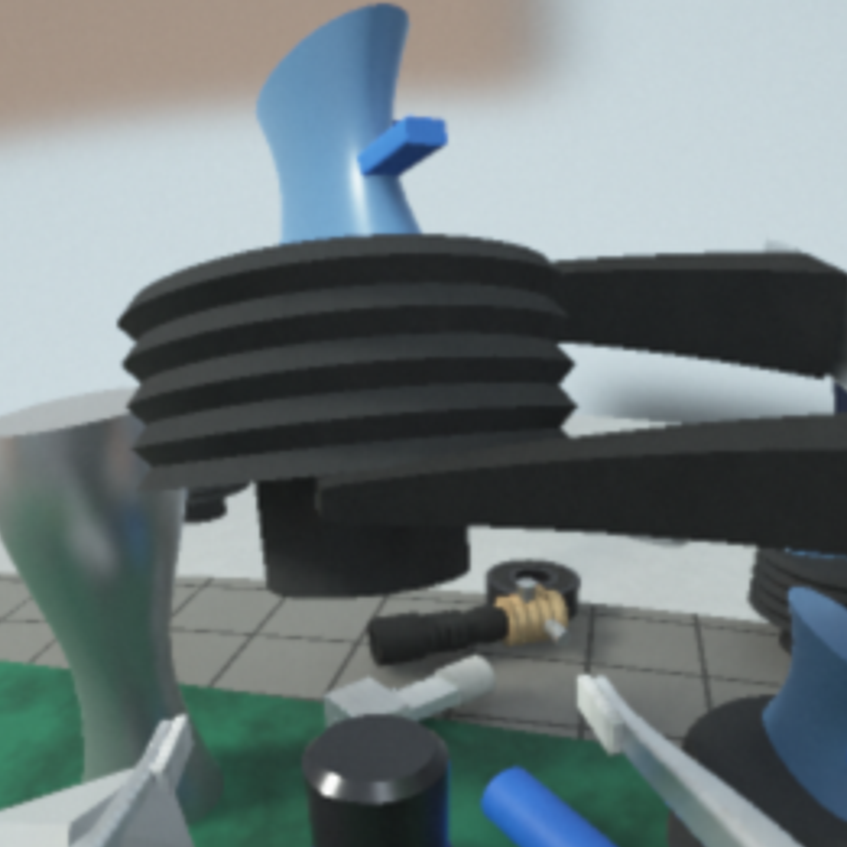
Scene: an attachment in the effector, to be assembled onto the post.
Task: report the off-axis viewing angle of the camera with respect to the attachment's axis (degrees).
79.7
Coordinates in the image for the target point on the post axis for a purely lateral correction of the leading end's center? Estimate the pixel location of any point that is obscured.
(364,571)
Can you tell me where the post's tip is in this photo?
(374,746)
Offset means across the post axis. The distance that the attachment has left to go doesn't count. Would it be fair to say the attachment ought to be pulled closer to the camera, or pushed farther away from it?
pushed
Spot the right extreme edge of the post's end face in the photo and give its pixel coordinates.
(435,742)
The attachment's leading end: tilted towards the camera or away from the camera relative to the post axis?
Towards
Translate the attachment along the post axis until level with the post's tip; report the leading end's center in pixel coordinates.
(378,753)
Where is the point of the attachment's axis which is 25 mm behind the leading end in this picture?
(350,382)
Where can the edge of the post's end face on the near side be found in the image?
(376,782)
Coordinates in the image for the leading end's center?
(368,576)
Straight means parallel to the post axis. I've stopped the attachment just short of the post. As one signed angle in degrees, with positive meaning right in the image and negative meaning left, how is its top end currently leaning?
-2.4°
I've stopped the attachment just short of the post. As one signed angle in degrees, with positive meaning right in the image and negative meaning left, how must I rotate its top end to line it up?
2.4°
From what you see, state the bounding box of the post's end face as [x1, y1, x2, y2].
[313, 713, 435, 782]
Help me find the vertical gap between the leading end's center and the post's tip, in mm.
27.7
